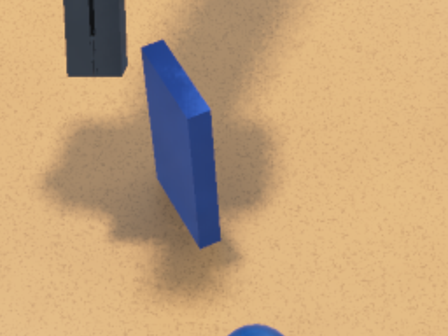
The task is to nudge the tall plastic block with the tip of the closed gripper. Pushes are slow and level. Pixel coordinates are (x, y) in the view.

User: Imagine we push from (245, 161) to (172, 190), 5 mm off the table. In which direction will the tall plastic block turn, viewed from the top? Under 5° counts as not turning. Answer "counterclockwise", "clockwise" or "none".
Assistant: counterclockwise
